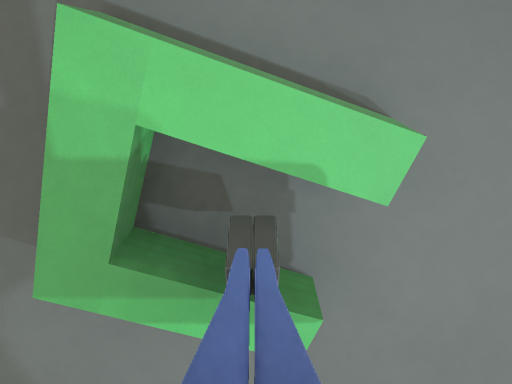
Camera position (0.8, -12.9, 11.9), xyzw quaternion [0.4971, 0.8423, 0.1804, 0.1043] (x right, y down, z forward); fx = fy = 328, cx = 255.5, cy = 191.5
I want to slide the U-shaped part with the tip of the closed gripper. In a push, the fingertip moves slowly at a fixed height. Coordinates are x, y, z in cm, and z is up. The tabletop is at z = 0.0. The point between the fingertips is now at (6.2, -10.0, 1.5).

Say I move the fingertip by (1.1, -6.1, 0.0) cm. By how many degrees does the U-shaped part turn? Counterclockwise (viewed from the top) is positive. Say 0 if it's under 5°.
0
